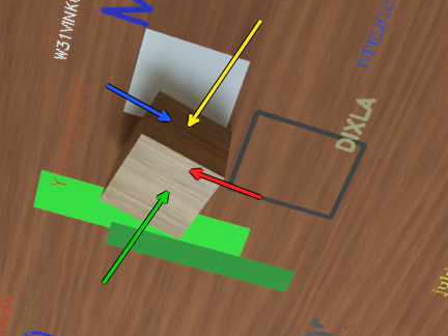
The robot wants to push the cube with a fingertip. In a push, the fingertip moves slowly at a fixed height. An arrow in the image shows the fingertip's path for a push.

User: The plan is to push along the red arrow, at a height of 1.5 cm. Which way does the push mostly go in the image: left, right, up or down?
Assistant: left

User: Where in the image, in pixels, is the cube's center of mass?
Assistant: [169, 163]

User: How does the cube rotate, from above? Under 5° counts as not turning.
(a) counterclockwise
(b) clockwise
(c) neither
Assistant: c
